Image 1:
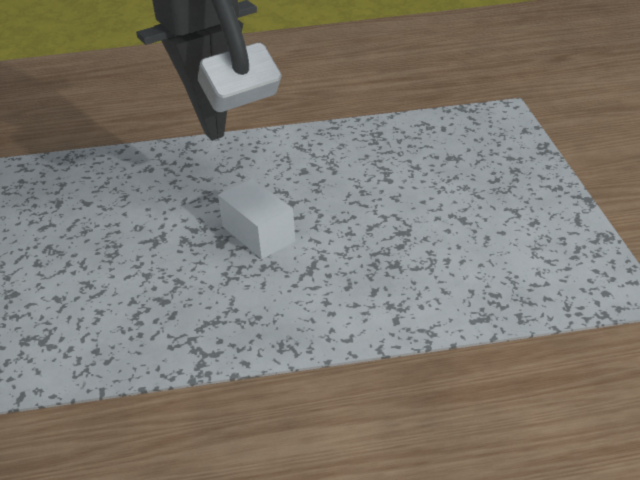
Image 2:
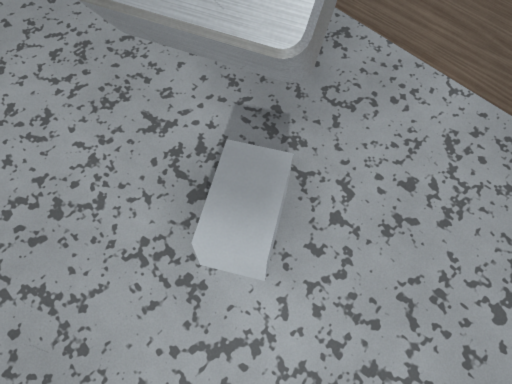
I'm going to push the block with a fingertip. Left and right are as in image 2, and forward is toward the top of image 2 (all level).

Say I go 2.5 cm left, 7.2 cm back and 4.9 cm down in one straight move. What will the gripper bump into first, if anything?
The block
